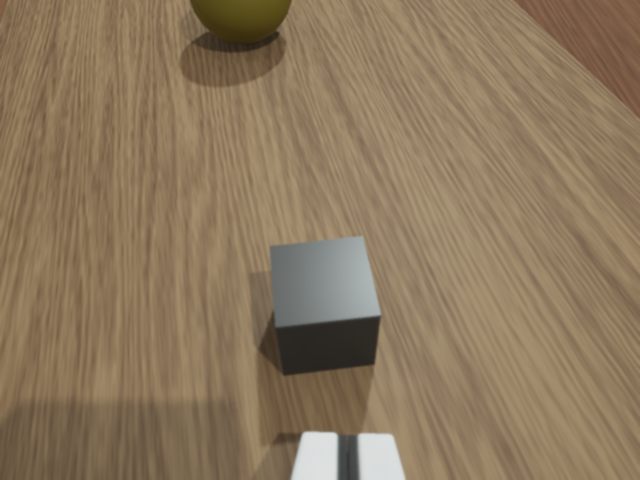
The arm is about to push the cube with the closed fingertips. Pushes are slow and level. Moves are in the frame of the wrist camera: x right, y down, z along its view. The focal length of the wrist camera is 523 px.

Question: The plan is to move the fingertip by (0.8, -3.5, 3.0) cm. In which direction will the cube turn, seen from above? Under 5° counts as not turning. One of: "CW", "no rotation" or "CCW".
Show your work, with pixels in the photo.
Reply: The push goes from (347, 457) to (367, 296).
In the photo, it goes mostly up.
The center of mass is at (322, 306). Projected to the push's height, it's at (322, 297).
The push's line passes right of the center of mass.
Pushing up, right of the center of mass, turns it counterclockwise.
Answer: CCW

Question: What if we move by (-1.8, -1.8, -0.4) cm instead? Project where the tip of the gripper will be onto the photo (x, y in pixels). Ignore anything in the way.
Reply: (269, 389)

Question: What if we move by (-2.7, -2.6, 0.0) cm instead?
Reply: (236, 347)

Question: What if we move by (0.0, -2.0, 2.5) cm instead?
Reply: (342, 352)
